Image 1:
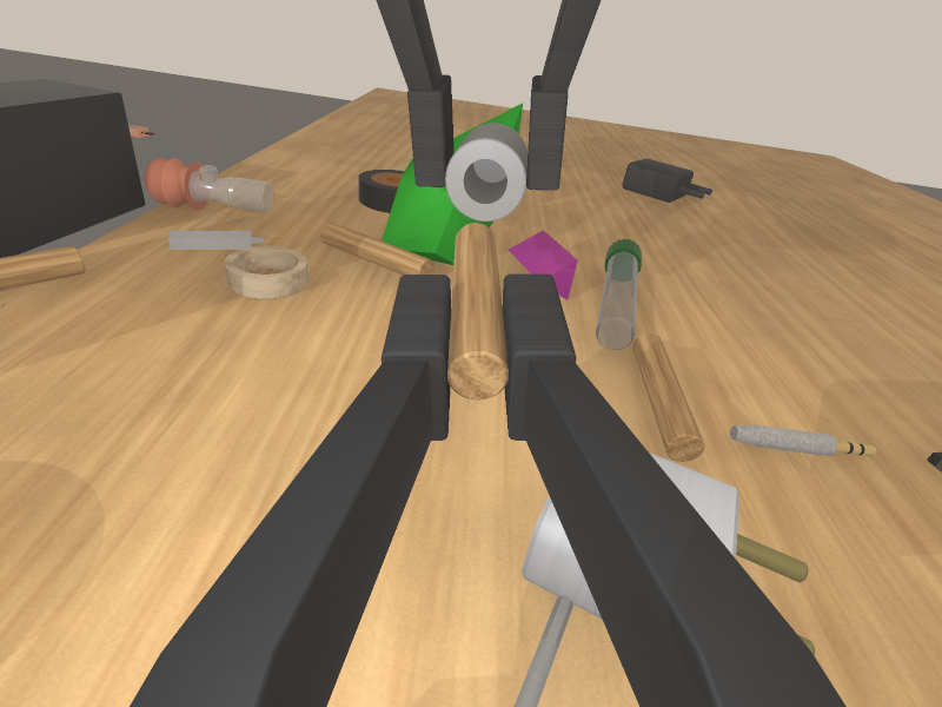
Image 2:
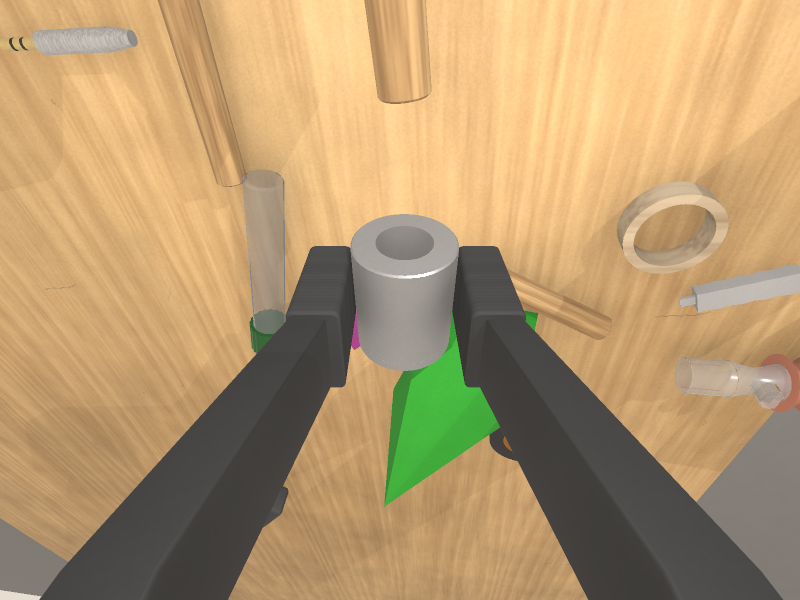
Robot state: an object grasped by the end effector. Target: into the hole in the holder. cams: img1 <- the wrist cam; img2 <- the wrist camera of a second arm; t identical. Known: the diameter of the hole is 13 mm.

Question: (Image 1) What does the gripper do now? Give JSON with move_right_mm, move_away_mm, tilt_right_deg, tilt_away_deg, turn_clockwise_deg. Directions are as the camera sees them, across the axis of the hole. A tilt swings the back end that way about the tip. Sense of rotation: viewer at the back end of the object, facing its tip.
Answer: {"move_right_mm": -2.8, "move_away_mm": -7.9, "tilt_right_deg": -7, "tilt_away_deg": -2, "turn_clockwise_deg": 0}
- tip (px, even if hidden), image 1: [475, 241]
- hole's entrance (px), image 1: [485, 181]
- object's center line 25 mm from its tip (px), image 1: [476, 287]
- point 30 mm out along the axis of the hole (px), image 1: [474, 211]
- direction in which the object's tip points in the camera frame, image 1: [0.00, -0.58, 0.82]
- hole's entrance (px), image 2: [404, 242]
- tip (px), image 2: [404, 96]
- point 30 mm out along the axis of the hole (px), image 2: [405, 100]
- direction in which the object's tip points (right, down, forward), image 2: [0.12, 0.77, 0.62]
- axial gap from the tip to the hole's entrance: 28.0 mm
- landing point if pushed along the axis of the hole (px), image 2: [403, 221]
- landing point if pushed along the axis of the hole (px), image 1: [485, 210]
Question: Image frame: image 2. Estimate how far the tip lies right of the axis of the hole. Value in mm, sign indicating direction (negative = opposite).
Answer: -0.2
